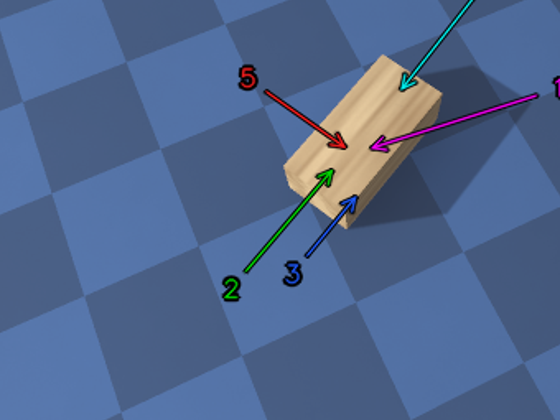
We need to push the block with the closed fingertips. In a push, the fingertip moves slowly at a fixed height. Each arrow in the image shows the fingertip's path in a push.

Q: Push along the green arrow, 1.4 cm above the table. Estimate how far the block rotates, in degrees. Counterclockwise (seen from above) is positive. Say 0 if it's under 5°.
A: 0
